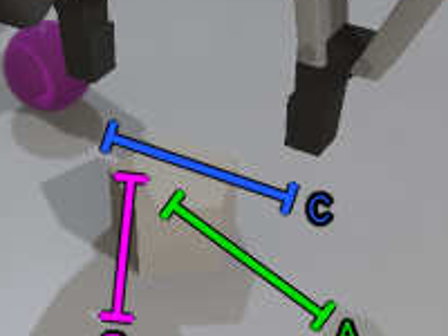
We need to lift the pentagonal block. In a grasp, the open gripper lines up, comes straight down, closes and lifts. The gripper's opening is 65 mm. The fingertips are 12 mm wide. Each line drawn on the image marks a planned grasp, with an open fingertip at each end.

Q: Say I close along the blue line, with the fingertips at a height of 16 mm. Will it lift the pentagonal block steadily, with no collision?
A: Yes.
